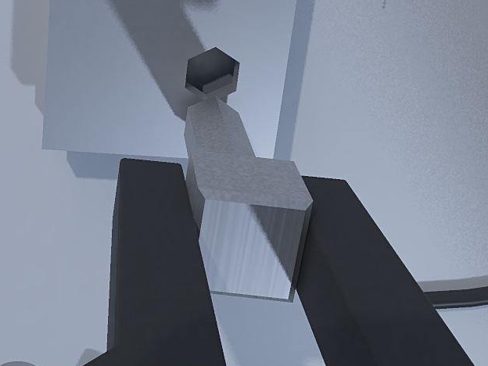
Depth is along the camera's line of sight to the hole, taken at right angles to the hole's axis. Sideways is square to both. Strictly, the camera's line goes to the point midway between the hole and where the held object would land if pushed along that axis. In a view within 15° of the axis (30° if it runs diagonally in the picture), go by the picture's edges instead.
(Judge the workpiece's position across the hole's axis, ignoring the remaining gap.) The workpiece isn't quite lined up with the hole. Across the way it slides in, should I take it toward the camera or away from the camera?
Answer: toward
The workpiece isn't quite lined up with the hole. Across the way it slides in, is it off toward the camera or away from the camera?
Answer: away
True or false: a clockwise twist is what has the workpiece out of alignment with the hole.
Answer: True
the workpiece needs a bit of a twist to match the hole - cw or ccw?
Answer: ccw
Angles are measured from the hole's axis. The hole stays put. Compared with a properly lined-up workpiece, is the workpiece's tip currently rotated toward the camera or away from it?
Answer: The tip is rotated 3° away from the camera.
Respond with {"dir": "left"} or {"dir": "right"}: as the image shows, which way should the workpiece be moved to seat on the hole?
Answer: {"dir": "right"}
